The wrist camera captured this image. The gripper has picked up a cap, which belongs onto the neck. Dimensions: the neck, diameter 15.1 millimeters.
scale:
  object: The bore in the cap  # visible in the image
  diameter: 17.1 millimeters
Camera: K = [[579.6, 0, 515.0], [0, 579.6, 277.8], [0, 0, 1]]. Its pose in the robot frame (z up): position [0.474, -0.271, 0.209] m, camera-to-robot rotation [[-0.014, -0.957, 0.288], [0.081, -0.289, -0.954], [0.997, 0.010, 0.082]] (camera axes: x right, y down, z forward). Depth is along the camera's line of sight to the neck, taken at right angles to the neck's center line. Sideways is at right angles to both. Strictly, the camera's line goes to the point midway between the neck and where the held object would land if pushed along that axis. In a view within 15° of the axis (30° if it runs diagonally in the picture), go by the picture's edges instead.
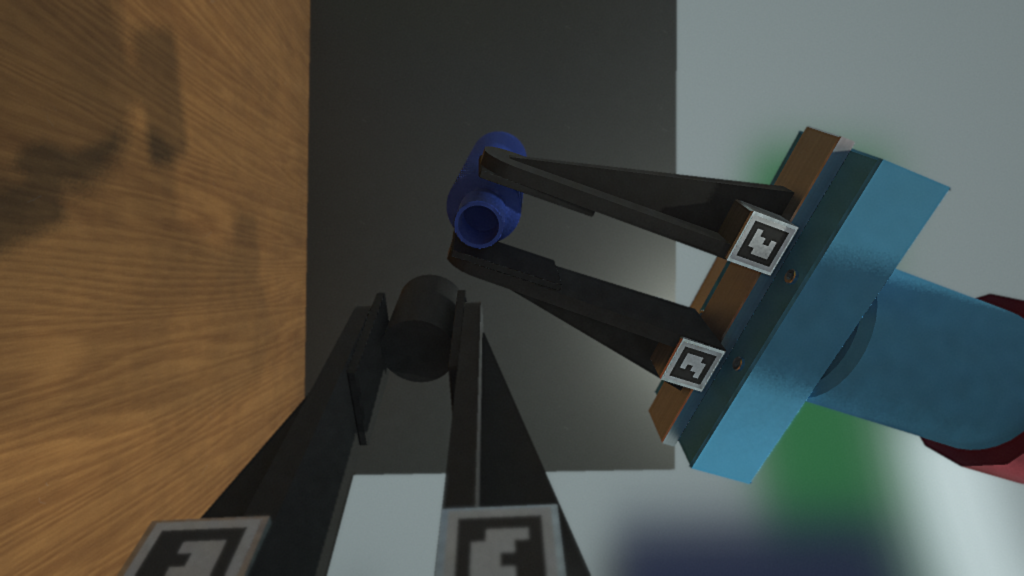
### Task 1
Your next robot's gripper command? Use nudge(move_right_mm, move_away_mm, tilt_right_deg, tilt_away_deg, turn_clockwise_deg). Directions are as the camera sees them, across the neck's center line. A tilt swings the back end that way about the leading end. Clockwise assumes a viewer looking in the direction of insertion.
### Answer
nudge(5.3, -25.5, -2, -3, 0)
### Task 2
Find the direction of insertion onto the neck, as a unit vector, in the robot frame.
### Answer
[0.65, -0.75, 0.11]
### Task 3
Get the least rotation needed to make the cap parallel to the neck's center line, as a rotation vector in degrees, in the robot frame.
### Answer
[-1, -1, -3]
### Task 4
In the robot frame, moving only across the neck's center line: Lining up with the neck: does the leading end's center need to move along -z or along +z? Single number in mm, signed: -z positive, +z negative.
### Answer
-13
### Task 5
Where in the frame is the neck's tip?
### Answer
[478, 225]
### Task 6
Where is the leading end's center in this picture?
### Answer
[432, 303]
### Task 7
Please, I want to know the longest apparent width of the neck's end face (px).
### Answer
50 px
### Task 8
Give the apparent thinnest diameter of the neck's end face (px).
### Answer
47 px
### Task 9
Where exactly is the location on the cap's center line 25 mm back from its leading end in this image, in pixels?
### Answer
[418, 350]
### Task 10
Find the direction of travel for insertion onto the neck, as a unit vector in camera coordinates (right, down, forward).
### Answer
[0.04, -0.41, 0.91]
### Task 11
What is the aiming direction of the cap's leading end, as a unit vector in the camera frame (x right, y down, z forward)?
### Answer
[0.02, -0.46, 0.89]
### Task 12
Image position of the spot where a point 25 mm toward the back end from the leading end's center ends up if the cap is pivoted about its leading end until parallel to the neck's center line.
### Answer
[415, 345]
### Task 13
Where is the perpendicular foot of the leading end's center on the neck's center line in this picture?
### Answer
[475, 235]
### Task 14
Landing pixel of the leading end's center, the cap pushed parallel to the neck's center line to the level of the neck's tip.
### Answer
[436, 290]
